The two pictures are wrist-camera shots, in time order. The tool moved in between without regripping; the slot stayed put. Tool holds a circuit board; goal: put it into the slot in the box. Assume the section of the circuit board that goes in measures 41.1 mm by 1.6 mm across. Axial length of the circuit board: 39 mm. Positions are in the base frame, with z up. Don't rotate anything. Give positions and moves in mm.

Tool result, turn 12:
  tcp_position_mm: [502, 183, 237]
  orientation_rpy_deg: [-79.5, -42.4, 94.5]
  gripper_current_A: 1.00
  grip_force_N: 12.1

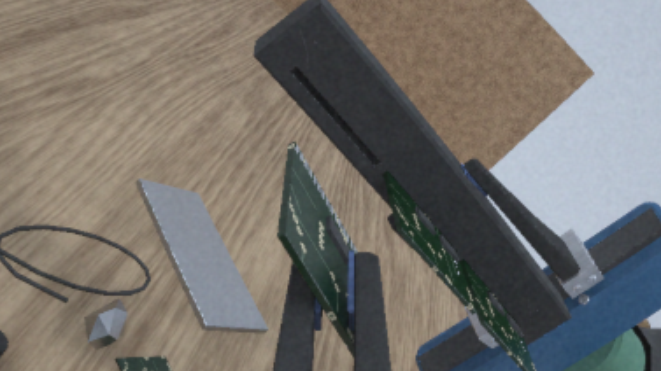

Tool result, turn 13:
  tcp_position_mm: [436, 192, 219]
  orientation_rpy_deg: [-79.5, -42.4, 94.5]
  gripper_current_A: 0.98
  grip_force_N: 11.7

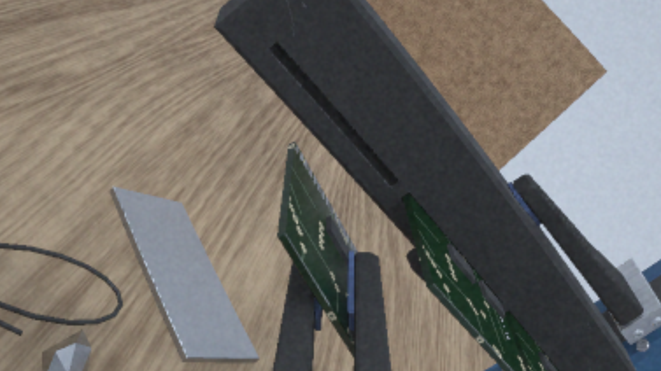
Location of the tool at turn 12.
[502, 183, 237]
